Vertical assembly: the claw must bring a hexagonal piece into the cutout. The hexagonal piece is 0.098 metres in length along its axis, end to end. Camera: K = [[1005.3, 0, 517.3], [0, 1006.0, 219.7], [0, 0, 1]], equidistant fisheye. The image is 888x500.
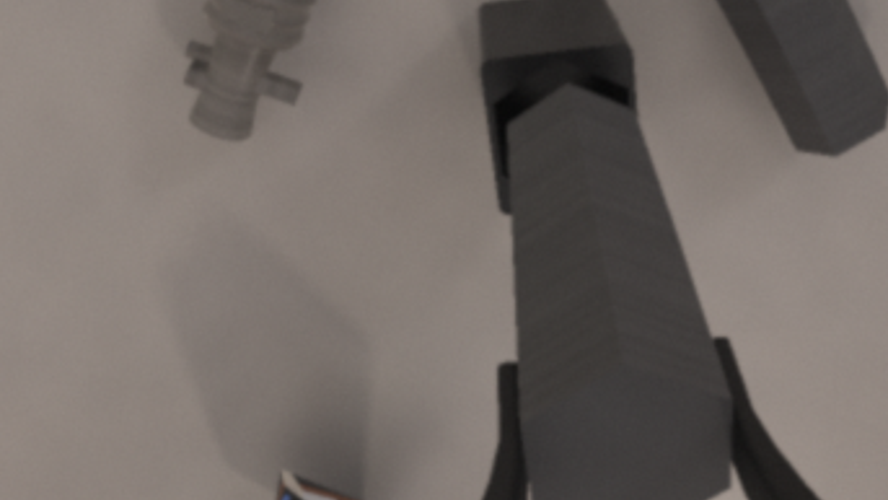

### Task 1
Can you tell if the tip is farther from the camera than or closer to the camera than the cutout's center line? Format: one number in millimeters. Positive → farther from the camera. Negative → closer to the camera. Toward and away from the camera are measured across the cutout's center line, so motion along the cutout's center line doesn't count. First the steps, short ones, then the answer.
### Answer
Tip at (574, 150), cutout at (564, 132)
Gap along the axis ≈ 14.1 mm
Pushed straight in, it lands at (568, 126)
Its miss has a component of 5.0 px closer to the camera
Scale that way ≈ 4.04 px/mm
Offset = 5.0 / 4.04 = 1.2 mm
Answer: -1.2

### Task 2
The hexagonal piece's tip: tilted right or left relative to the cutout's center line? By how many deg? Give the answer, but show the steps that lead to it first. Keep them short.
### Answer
Tip at (574, 150)
50 mm back along its center line: (596, 270)
If it were straight, that would be at (603, 269)
The difference has a component of 6.9 px left
At about 5.87 px/mm, that's 6.9 / 5.87 = 1.2 mm
Its tail end leans asin(1.2 / 50) = 1° that way, so its tip points right
Answer: 1° right
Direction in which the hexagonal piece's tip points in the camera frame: [-0.03, -0.47, 0.88]
